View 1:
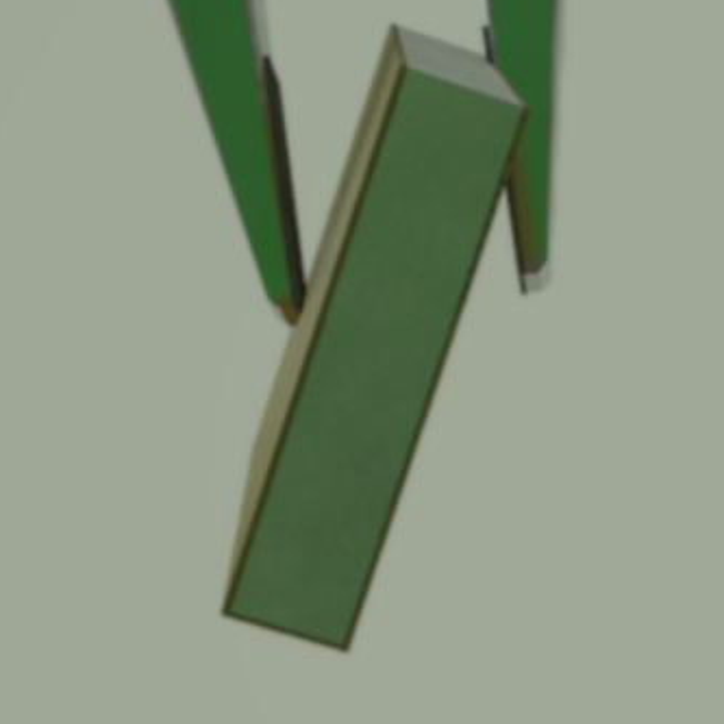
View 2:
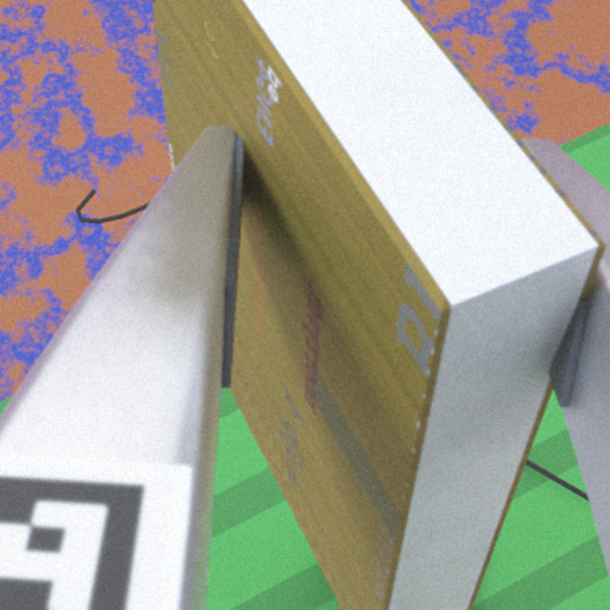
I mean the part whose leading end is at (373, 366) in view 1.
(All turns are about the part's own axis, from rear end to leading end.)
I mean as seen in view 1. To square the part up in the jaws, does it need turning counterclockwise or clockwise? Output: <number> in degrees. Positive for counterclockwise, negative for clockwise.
+27
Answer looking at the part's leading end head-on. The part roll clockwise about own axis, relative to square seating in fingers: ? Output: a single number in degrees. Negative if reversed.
+27
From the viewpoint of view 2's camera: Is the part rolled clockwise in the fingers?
No
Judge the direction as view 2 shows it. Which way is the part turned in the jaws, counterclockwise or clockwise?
Counterclockwise
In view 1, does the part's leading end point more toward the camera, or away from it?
Toward
